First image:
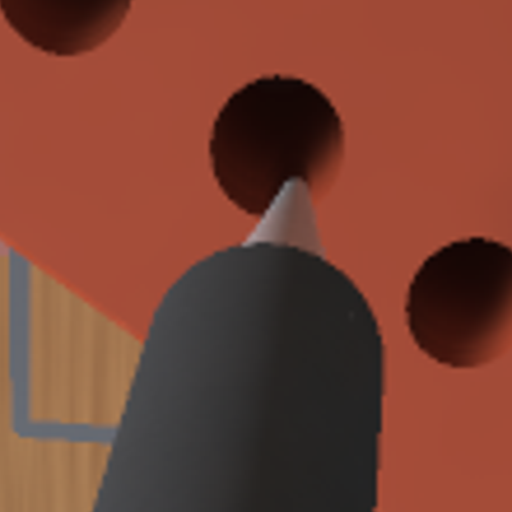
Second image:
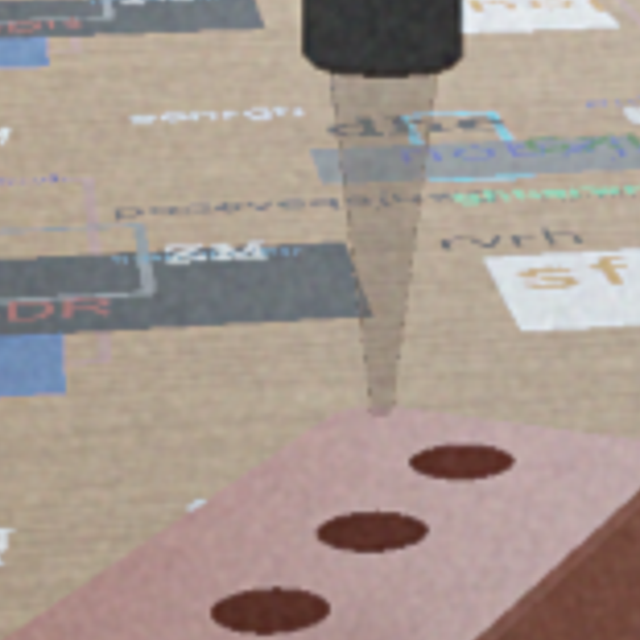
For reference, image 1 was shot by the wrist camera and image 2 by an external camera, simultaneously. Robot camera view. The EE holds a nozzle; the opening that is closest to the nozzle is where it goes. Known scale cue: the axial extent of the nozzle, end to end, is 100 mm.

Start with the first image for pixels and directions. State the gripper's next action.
Tilt the nozzle's rear end 3° right, pivoting on its leading end. Shift the nozzle 1.4 mm left and 0.8 mm to the far side. Then push it straight in.

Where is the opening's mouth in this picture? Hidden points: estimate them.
[277, 149]

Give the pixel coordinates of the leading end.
[295, 193]

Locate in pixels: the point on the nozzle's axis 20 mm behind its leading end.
[277, 293]

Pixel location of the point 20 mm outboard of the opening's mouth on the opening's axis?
[274, 248]

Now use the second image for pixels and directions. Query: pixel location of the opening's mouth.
[372, 531]

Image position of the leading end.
[381, 413]

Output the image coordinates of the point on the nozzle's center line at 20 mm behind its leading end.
[382, 194]

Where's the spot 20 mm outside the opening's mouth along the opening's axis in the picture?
[368, 320]

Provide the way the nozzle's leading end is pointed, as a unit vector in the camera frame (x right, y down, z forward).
[-0.02, 0.98, 0.18]

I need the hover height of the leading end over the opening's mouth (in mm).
11.7

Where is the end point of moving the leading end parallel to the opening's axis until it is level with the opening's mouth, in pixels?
[383, 536]

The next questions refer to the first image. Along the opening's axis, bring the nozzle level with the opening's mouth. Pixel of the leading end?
[296, 138]
